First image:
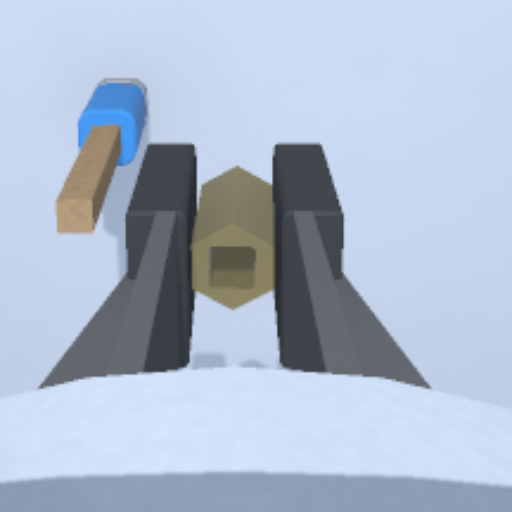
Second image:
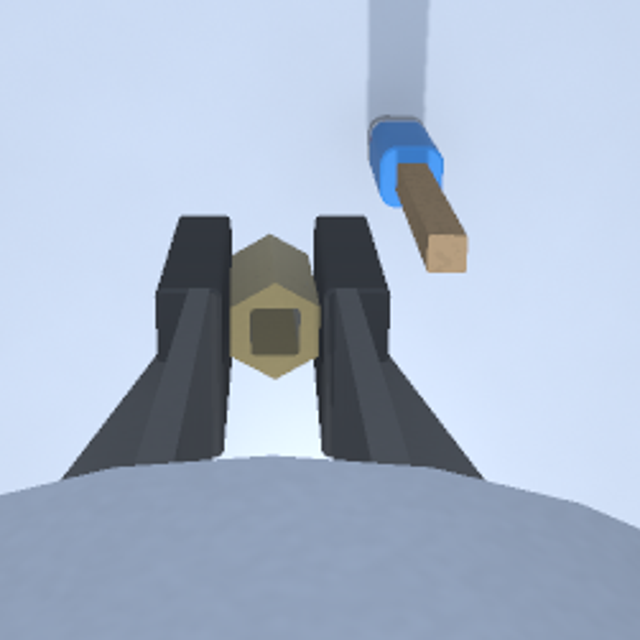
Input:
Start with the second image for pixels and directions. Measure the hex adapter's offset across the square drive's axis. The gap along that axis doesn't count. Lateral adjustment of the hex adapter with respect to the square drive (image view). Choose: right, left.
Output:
Right
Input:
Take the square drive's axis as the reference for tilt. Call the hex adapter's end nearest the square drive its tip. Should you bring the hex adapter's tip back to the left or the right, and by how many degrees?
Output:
The right, 3°
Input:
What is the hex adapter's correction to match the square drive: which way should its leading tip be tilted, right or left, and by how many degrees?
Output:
Right, 3 degrees
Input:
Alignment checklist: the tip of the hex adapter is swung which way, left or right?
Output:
left
